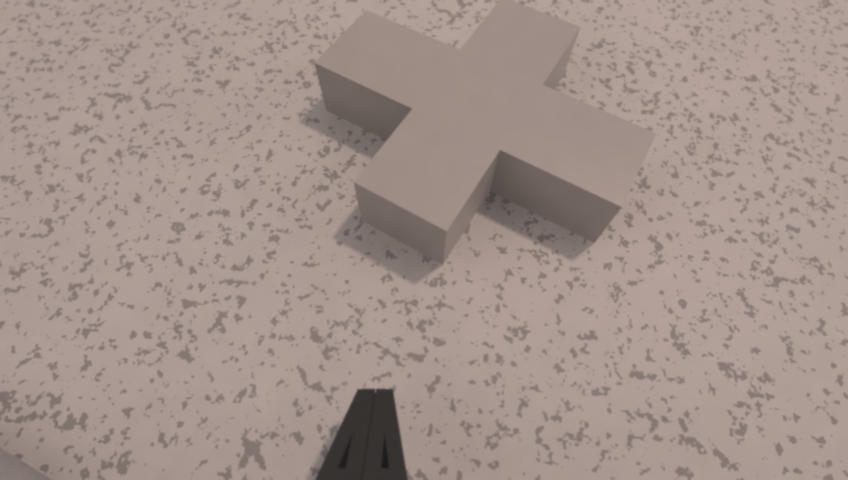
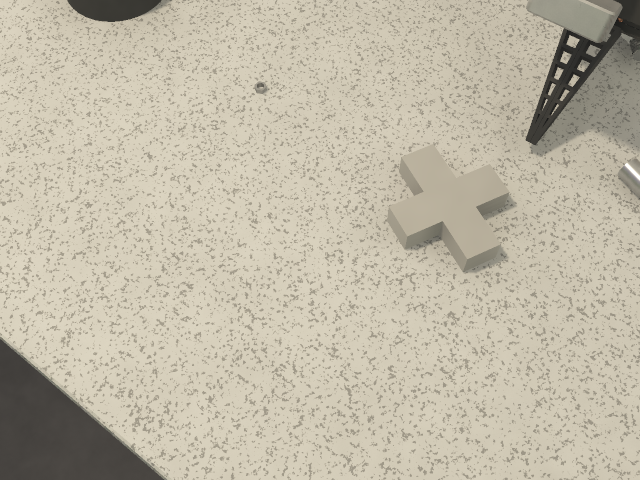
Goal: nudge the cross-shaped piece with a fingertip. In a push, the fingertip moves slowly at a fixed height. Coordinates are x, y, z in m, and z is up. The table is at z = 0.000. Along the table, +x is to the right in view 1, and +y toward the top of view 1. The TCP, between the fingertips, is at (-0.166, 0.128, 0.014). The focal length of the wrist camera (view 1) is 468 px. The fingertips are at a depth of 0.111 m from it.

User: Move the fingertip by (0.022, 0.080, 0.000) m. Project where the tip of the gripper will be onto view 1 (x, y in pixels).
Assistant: (457, 140)

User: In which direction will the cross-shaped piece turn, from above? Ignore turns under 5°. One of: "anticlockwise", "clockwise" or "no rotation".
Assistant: no rotation
